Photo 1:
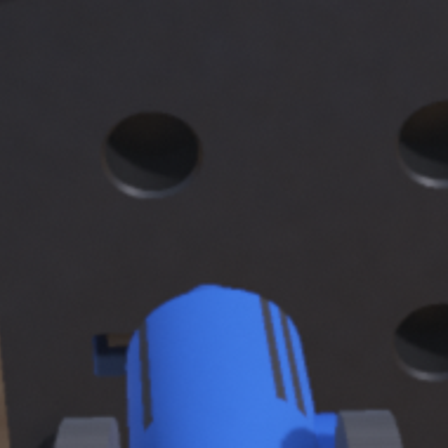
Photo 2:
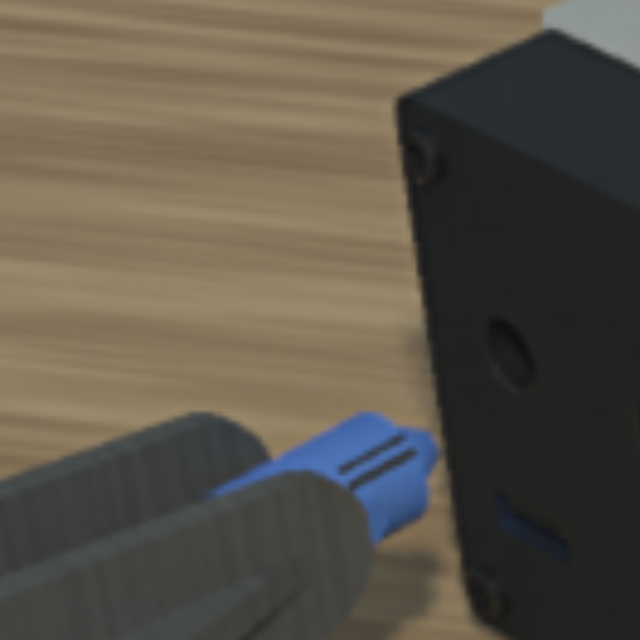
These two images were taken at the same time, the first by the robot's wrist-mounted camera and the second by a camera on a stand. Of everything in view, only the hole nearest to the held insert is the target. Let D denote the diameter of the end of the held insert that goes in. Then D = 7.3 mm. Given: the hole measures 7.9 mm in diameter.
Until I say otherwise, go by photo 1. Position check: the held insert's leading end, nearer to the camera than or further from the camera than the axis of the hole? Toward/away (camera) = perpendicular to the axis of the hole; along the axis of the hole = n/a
further

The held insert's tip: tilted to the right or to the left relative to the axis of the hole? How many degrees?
left, 4 deg

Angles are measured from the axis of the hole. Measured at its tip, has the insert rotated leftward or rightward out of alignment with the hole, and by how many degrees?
Leftward, 4°

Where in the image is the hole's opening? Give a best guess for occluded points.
[151, 155]

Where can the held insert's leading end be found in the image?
[207, 305]

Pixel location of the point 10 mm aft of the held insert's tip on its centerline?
[220, 414]

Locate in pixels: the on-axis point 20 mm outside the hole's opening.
[148, 334]

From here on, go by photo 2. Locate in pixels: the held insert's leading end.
[426, 446]

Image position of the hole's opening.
[508, 355]

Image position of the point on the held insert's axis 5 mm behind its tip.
[389, 466]

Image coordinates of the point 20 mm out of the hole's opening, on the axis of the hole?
[356, 430]

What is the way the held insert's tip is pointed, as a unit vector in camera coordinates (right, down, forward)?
[0.68, -0.47, 0.56]

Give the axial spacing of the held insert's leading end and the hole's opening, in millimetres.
14.6 mm

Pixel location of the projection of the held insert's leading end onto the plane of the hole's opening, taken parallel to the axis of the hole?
[537, 390]

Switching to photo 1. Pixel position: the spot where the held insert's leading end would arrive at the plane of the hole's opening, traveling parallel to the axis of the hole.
[202, 179]
